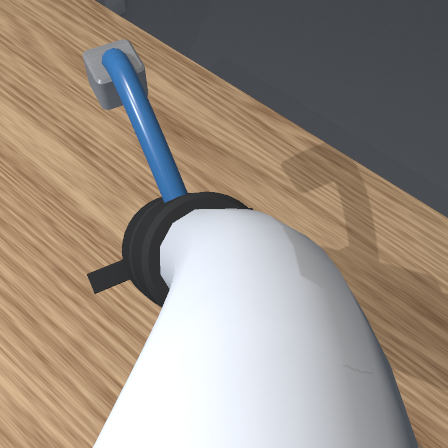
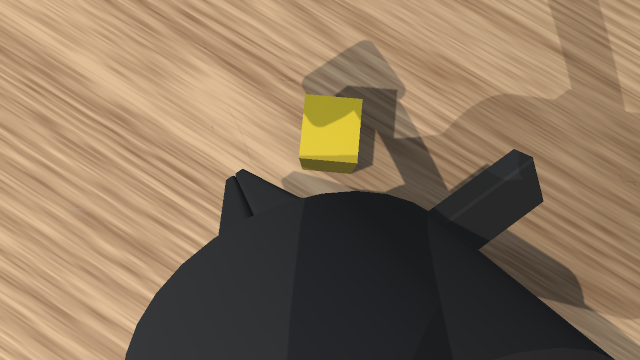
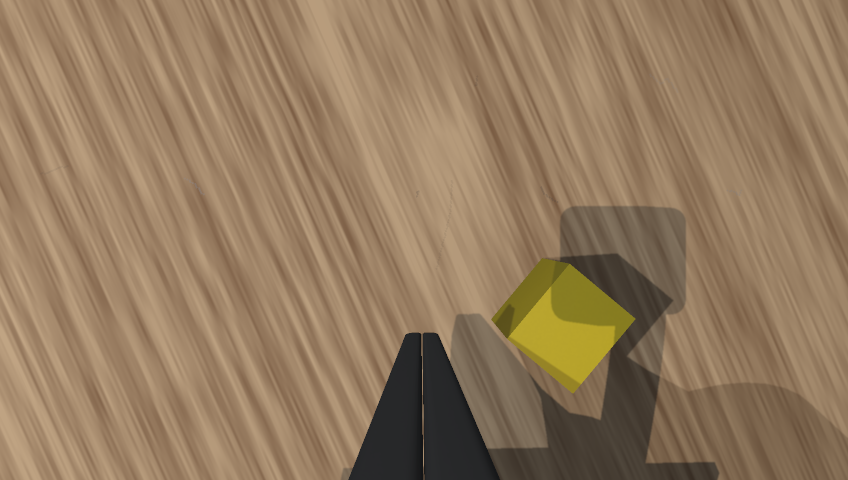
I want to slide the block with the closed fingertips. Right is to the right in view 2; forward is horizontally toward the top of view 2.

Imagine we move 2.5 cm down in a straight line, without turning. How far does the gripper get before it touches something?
All the way
